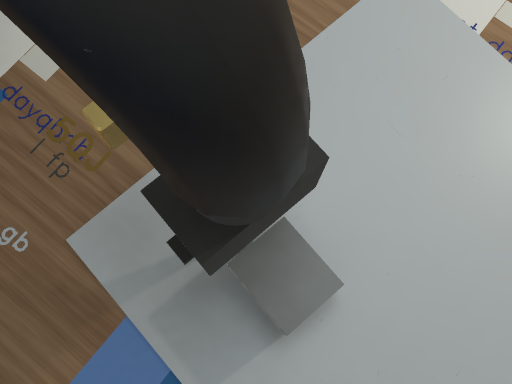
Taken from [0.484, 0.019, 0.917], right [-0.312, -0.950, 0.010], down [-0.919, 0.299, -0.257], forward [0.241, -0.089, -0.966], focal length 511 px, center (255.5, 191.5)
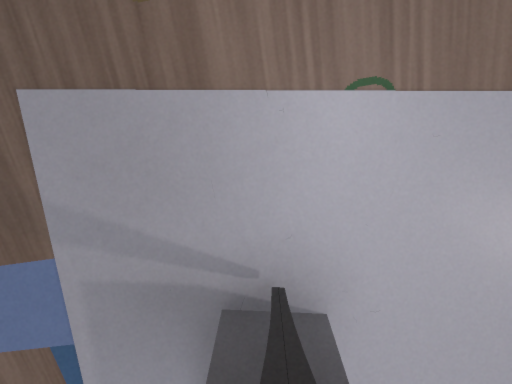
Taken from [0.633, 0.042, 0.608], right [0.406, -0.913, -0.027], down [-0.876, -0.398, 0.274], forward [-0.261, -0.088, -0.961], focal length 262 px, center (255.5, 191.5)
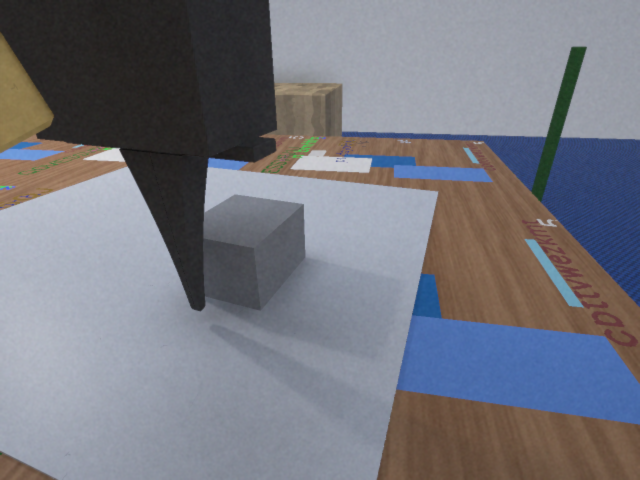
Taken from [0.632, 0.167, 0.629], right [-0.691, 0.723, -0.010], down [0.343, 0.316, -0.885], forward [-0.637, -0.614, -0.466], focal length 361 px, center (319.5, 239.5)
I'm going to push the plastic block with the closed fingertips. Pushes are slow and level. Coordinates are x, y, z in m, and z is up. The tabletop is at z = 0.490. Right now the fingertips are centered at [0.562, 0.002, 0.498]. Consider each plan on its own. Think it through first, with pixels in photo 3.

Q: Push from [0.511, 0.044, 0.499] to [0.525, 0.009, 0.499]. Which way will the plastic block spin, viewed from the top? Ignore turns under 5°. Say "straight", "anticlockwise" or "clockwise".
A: Center of mass: [246, 246]
Path: [312, 298] to [256, 285]
Looking along the push, its line passes 0.022 m left of the center of mass.
Pushing on the left turns it clockwise.
Answer: clockwise

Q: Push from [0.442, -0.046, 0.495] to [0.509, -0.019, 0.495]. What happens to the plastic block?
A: Center of mass: [246, 246]
Path: [294, 222] to [252, 263]
The line of the push goes through the center of mass.
That leaves almost no lever to turn it.
Answer: It slides along with almost no turn.

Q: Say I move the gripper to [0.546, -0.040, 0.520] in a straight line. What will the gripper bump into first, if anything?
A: Path of the gripper's tip: [198, 308] to [181, 241]
Height above the table: 0.008 m to 0.030 m
After 0.024 m, a finger hits the plastic block at [181, 234].
Answer: The plastic block
